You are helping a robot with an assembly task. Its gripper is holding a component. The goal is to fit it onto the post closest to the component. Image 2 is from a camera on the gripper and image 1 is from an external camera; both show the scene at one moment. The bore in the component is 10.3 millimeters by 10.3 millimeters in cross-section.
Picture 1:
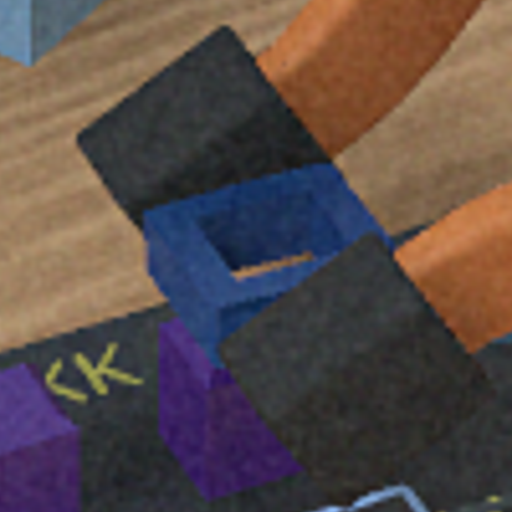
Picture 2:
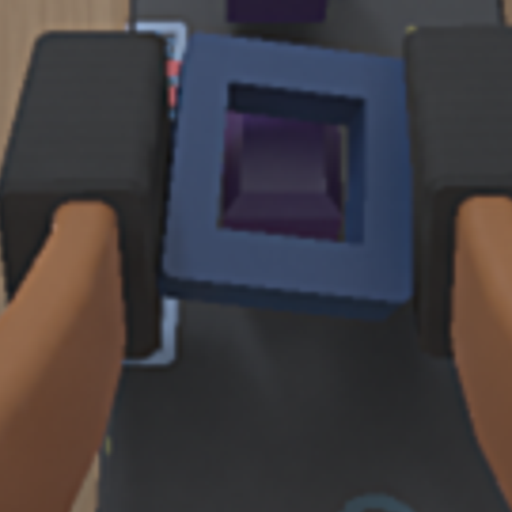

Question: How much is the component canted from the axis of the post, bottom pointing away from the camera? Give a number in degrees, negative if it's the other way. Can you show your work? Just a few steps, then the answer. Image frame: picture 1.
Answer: Bottom at [276, 297]
10 mm back along its center line: [270, 195]
If it were straight, that would be at [277, 204]
The difference has a component of 9.8 px away from the camera
At about 7.72 px/mm, that's 9.8 / 7.72 = 1.3 mm
Its tail end leans asin(1.3 / 10) = 7° that way, so its bottom points toward the camera
Answer: -7
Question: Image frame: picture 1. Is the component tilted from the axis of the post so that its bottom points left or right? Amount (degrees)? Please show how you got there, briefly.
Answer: Bottom at [276, 297]
10 mm back along its center line: [270, 195]
If it were straight, that would be at [277, 204]
The difference has a component of 7.3 px left
At about 12.15 px/mm, that's 7.3 / 12.15 = 0.6 mm
Its tail end leans asin(0.6 / 10) = 3° that way, so its bottom points right
Answer: Right, 3°
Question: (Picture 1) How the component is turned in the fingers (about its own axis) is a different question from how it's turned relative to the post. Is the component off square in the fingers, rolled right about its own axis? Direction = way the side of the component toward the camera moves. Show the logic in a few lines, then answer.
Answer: Across its bottom, its midline runs from [180, 321] to [371, 272]
Square in the fingers, that would run from [182, 325] to [368, 269]
So it's rolled about 4° left
Answer: No
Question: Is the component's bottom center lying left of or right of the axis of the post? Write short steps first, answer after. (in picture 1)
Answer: Bottom at [276, 297], post at [234, 328]
Gap along the axis ≈ 2.5 mm
Pushed straight on, it lands at [275, 319]
Its miss has a component of 41.3 px right
Scale that way ≈ 12.01 px/mm
Offset = 41.3 / 12.01 = 3.4 mm
Answer: Right
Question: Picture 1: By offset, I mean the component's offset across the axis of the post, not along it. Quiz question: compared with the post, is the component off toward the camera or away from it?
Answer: Away from it
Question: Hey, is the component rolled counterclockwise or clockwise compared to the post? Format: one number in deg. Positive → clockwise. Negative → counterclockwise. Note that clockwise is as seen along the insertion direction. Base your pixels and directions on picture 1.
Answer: 4
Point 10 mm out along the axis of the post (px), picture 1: [235, 235]
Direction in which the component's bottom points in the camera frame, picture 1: [0.03, 0.87, 0.49]
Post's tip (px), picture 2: [283, 149]
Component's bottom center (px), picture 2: [278, 187]
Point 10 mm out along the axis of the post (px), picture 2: [289, 104]
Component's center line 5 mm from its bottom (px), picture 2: [291, 166]
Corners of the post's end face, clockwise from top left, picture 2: [242, 108], [323, 108], [325, 192], [241, 192]
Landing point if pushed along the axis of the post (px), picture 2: [277, 197]
